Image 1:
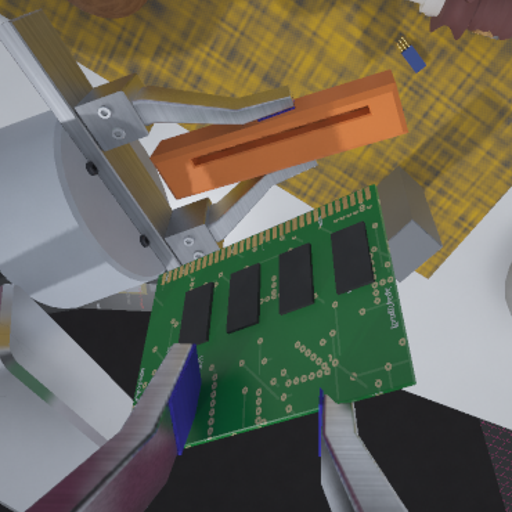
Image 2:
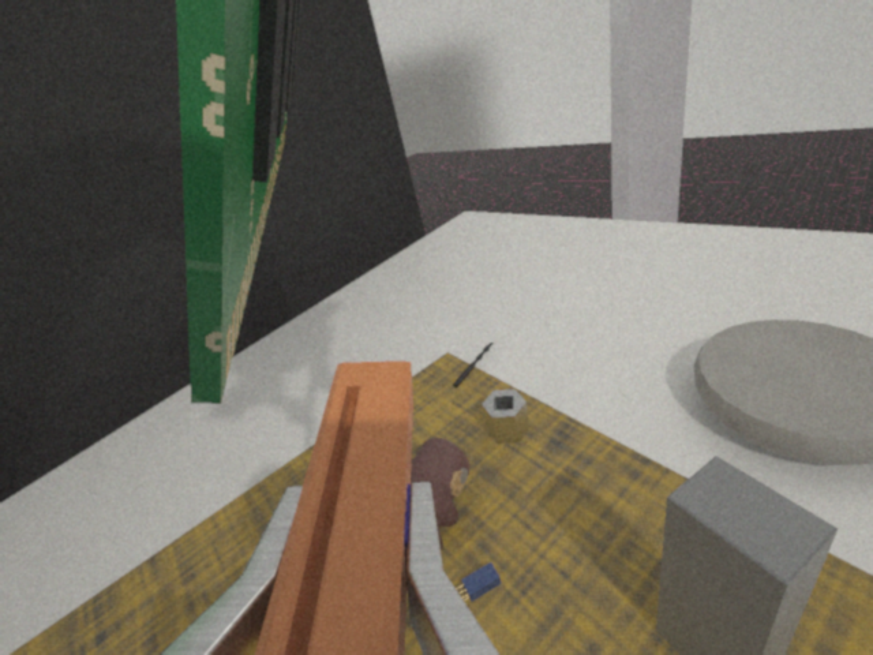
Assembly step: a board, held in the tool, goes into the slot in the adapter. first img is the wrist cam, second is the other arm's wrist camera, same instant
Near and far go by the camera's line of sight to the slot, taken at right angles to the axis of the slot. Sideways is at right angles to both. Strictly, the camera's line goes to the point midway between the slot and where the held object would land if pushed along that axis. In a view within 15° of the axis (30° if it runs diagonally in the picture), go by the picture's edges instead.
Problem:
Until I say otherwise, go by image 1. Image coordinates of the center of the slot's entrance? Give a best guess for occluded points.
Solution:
x=278, y=137
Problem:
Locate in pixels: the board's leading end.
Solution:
x=259, y=234
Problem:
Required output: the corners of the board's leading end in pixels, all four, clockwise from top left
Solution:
x=162, y=273, x=369, y=185, x=372, y=188, x=166, y=275
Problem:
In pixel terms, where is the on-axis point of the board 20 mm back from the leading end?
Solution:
x=257, y=305
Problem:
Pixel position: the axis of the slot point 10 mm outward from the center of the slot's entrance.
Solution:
x=276, y=150
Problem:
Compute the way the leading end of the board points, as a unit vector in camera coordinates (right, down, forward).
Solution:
[-0.11, -0.74, 0.66]
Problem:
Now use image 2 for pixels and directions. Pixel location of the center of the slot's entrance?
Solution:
x=327, y=501
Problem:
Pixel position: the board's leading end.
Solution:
x=261, y=208
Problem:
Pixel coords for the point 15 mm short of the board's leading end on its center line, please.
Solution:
x=269, y=68
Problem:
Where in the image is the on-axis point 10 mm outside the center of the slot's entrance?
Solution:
x=319, y=463
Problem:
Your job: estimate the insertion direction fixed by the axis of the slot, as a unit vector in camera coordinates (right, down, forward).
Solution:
[0.02, 0.86, 0.51]
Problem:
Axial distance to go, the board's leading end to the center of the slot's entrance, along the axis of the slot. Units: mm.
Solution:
54.8 mm
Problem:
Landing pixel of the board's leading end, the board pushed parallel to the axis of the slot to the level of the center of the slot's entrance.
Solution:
x=327, y=503
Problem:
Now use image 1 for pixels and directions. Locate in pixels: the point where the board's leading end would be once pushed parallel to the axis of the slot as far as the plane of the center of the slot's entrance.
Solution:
x=277, y=137
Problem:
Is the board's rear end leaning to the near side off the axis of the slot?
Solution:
No
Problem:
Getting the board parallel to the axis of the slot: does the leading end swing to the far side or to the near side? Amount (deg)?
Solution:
14° to the far side
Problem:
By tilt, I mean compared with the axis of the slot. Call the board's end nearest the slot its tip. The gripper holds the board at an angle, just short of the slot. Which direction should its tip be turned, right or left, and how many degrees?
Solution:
Right, 7 degrees
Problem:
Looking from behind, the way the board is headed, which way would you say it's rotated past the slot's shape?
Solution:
Counterclockwise.
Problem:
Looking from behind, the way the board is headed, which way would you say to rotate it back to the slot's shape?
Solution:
Clockwise.
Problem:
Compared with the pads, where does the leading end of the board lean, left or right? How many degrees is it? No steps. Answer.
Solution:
6° left
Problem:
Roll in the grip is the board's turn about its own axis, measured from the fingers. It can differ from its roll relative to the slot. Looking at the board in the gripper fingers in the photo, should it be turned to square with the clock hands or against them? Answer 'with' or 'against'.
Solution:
with
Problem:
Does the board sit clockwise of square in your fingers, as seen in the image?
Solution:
No
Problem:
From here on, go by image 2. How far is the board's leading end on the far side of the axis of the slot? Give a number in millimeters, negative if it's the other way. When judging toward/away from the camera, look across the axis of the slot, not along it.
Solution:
-0.4
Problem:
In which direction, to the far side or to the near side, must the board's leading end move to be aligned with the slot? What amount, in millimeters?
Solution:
0.4 mm to the far side
